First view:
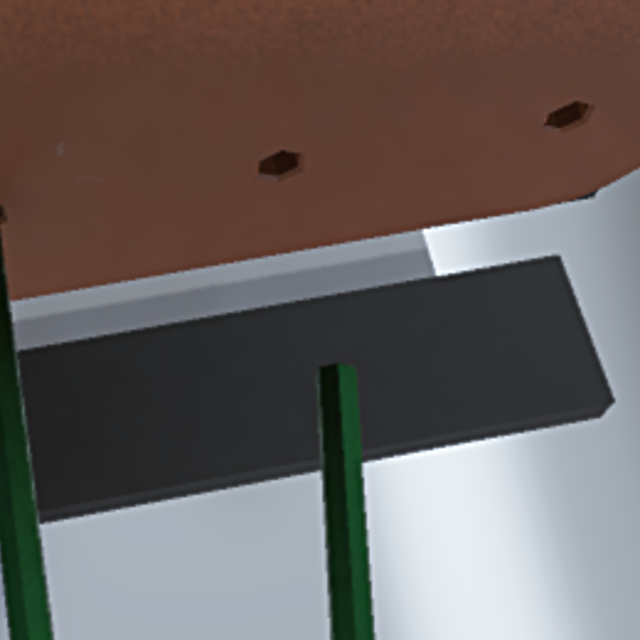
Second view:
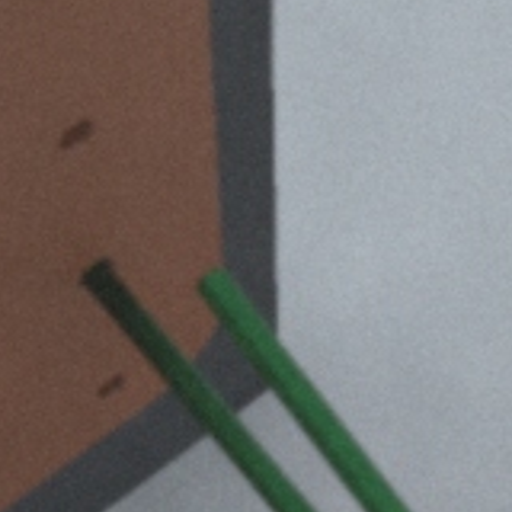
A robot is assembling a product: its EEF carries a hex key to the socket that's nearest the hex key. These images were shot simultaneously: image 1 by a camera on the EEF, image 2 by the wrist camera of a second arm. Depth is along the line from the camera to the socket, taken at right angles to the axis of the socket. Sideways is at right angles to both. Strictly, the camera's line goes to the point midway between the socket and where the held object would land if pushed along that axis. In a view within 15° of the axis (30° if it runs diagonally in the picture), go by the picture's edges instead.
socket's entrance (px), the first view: [280, 166]
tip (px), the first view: [335, 370]
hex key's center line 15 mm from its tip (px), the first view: [346, 547]
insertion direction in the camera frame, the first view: [-0.19, -0.88, 0.43]
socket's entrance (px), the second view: [76, 137]
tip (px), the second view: [208, 276]
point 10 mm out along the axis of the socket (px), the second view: [137, 207]
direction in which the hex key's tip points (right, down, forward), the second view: [-0.59, -0.71, 0.39]
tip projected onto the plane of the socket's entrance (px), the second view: [82, 132]
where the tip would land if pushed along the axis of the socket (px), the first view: [281, 170]

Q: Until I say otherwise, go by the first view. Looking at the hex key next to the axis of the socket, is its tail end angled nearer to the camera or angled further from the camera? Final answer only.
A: nearer

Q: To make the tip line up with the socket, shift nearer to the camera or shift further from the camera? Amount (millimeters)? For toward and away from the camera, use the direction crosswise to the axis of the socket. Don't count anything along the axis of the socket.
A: 0.7 mm nearer

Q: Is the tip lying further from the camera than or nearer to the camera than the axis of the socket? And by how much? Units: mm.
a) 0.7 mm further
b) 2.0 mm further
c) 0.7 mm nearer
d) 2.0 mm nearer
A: a

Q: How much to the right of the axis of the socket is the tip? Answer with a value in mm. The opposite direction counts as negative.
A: 0.1

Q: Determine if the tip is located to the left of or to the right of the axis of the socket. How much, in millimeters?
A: 0.1 mm right

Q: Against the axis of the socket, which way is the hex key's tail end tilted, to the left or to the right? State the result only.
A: left

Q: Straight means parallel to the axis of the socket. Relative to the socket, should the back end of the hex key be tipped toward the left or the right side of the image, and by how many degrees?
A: Toward the right side, 11 degrees

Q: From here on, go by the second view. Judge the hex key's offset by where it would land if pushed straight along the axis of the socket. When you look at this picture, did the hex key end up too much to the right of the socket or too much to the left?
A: right

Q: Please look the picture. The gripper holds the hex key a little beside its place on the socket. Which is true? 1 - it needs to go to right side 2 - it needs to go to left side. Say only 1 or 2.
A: 2
